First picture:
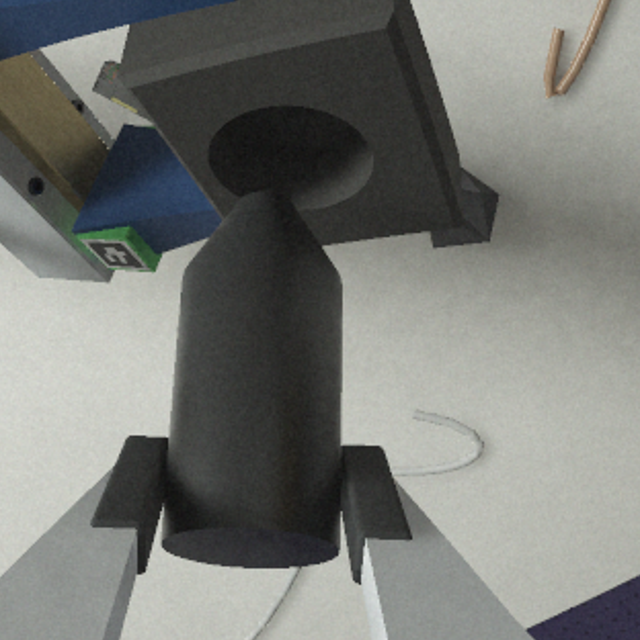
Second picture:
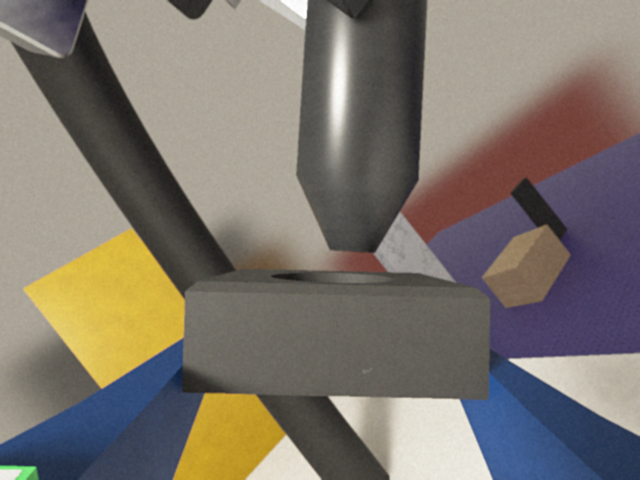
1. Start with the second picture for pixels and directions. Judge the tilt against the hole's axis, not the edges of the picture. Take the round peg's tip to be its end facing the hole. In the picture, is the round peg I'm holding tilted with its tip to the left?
Yes
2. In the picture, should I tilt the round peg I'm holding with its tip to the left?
No
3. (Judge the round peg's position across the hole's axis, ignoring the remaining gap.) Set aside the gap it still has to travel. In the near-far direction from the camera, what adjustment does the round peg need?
Move it farther from the camera.
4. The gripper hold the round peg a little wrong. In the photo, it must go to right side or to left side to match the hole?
Left side
